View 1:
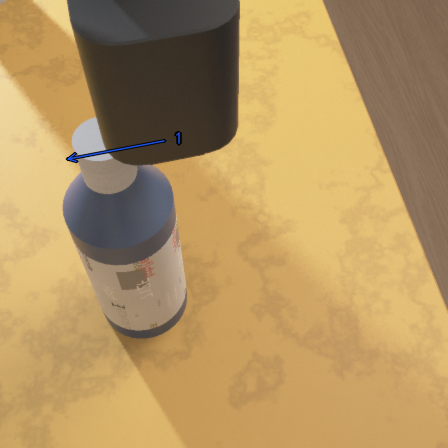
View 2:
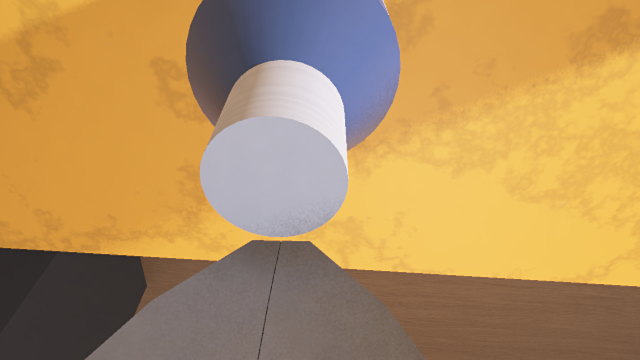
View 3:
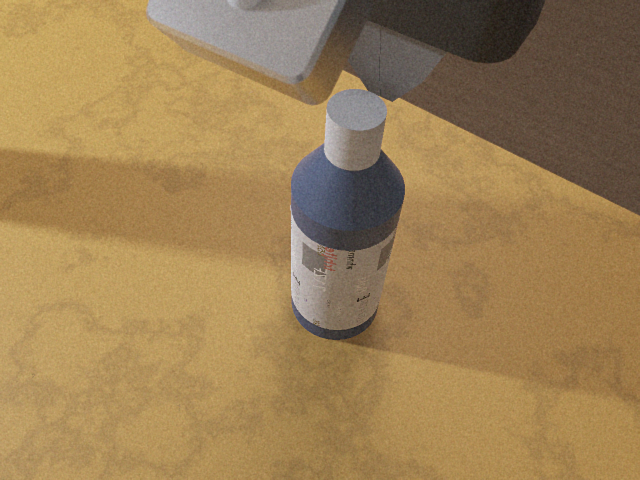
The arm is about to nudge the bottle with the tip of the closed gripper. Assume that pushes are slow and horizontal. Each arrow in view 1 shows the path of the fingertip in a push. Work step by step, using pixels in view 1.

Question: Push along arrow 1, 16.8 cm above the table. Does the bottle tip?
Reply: Center of mass: [130, 247]
Path: [164, 140] to [68, 159]
The push is 16.8 cm up, and the edge of the base is 3.1 cm past the center of mass.
Tipping takes table friction over about 0.2, and most tables have more.
Answer: Yes.
